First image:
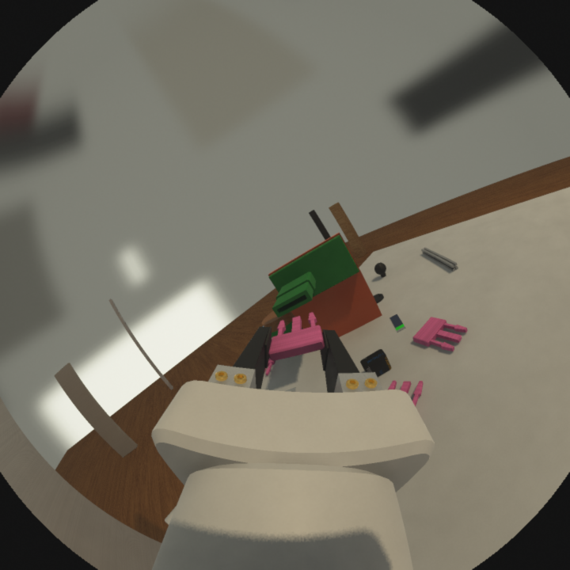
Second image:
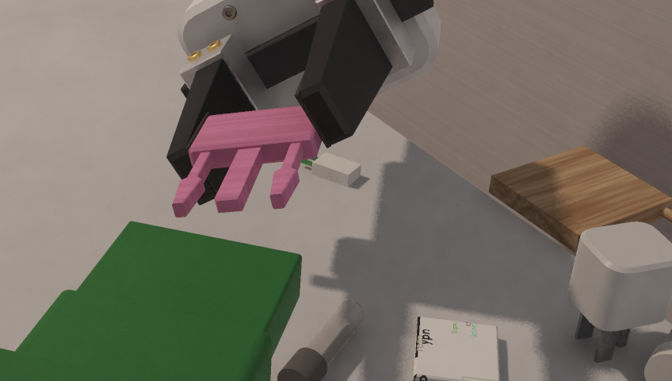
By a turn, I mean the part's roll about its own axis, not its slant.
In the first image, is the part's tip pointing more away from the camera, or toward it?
Away

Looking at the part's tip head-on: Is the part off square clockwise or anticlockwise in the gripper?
Clockwise

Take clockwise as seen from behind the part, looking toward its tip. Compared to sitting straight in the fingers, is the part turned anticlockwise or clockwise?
Anticlockwise
